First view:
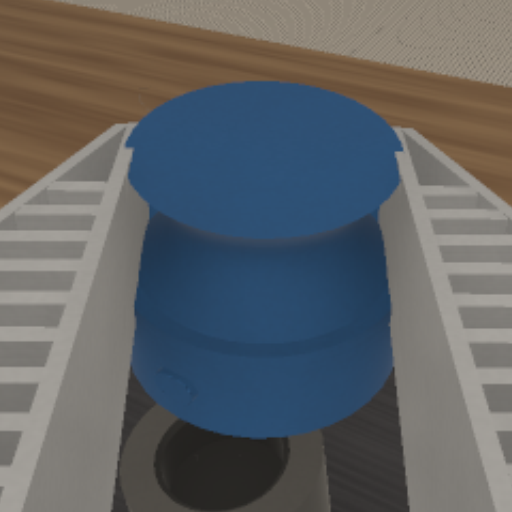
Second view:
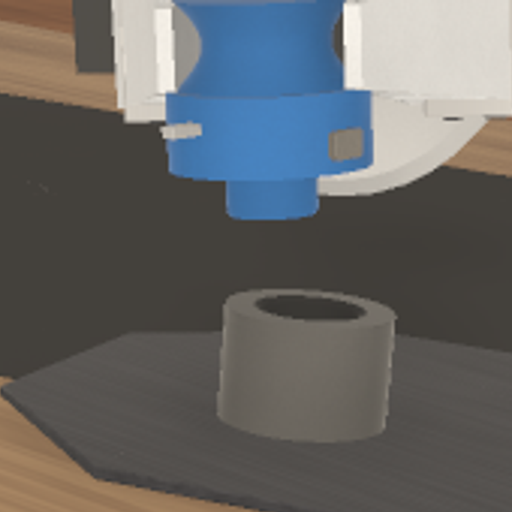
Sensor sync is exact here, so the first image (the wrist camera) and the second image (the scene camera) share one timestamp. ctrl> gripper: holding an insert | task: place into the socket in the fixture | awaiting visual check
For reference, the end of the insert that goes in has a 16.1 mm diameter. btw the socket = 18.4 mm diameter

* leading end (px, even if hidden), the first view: (263, 372)
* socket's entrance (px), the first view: (221, 453)
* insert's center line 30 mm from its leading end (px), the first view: (264, 196)
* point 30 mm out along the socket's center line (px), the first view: (189, 306)
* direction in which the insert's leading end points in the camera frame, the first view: [-0.04, 0.78, 0.62]
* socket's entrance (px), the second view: (310, 308)
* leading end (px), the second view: (272, 213)
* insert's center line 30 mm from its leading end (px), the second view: (266, 36)
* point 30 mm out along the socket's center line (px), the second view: (324, 136)
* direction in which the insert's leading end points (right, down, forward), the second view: [0.04, 0.94, 0.34]
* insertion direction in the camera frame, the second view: [-0.08, 0.93, 0.37]
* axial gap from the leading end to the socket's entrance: 16.0 mm
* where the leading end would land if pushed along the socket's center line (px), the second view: (266, 303)
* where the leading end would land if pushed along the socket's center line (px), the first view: (274, 445)
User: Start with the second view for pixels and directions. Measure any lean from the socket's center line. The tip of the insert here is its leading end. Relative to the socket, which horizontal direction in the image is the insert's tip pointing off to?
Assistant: Right
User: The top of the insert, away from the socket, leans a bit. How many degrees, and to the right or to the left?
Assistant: 7° to the left
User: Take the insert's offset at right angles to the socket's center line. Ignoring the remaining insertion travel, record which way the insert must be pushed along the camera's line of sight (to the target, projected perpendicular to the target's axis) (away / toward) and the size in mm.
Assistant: Toward, 0.7 mm
